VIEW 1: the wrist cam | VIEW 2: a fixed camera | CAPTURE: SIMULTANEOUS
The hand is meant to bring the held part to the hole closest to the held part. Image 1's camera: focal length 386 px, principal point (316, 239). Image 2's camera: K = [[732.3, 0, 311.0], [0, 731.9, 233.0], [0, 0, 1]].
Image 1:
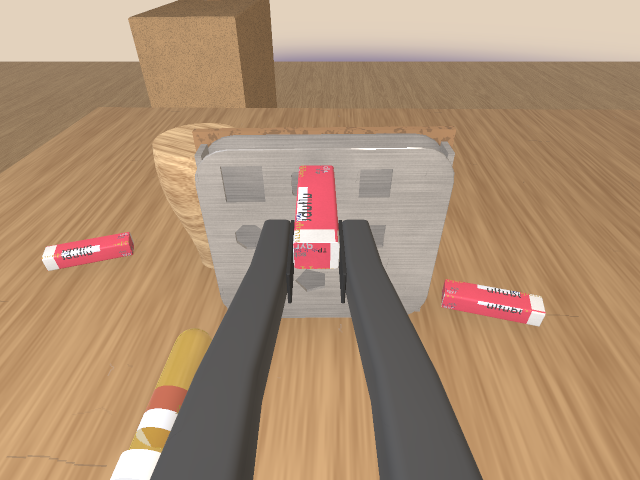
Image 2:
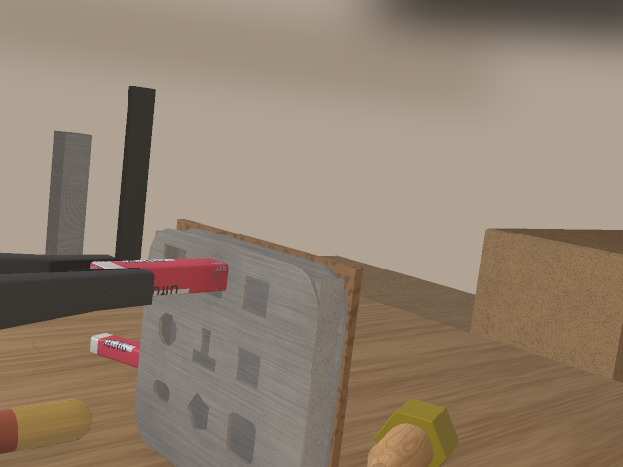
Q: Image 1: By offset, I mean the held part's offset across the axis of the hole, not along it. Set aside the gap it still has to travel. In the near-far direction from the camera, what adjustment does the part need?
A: Move it farther from the camera.

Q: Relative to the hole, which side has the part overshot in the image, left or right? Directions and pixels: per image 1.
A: Right

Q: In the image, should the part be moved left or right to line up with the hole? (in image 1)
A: Left

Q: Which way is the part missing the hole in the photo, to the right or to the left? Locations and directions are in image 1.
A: It's missing it to the right.
